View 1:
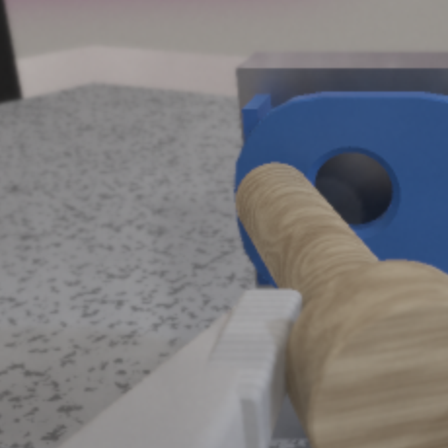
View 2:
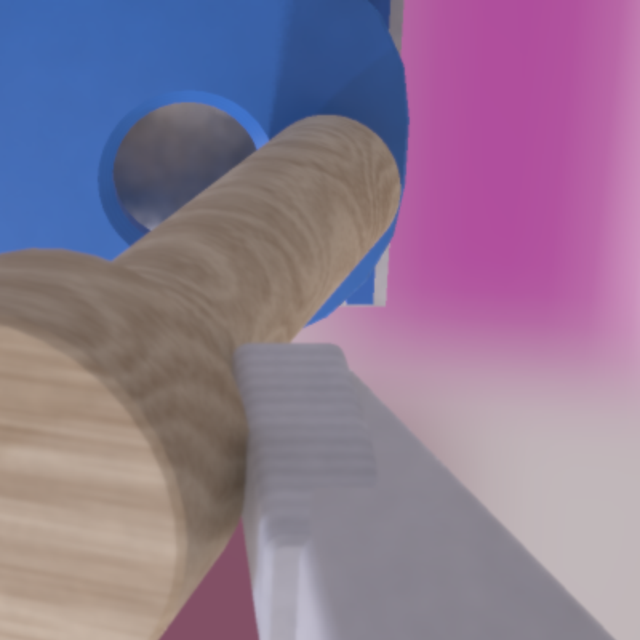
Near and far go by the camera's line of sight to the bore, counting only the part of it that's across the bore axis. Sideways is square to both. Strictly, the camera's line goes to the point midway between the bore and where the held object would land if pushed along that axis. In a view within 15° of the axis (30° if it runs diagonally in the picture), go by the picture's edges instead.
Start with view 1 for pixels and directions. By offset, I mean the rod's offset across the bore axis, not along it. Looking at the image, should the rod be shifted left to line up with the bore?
No

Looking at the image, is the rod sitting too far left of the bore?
Yes

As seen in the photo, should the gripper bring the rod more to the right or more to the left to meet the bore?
It should bring it more to the right.

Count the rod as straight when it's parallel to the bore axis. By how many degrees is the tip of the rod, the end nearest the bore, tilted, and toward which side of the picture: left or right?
19° to the left

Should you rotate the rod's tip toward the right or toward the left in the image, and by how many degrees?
Toward the right, 19°

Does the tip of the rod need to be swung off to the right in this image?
Yes.

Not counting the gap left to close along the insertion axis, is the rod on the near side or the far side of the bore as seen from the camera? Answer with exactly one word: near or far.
far

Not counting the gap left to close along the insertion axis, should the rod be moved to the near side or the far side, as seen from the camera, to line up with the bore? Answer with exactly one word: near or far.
near

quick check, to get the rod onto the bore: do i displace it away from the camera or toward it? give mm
toward the camera, 7.0 mm
